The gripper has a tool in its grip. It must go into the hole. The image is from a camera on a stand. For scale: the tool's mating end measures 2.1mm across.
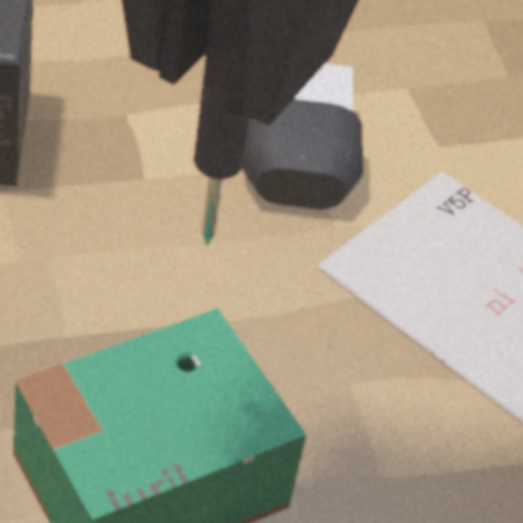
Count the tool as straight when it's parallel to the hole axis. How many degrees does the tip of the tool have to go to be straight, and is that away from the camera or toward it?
3.3°, toward the camera
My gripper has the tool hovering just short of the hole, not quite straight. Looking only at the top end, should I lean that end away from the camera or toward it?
Away from the camera.
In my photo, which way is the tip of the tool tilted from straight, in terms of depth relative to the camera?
Away from the camera
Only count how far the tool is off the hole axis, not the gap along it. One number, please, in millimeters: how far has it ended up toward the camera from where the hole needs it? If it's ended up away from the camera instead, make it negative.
+2.3 mm
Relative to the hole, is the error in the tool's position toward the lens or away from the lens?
Toward the lens
